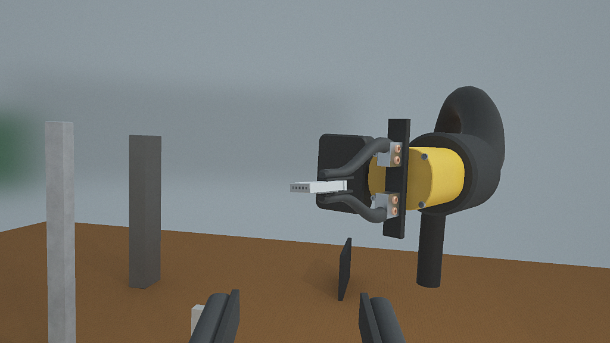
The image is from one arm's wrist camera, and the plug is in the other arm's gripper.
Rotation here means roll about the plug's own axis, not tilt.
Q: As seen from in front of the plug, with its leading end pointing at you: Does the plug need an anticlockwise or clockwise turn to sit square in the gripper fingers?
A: Clockwise
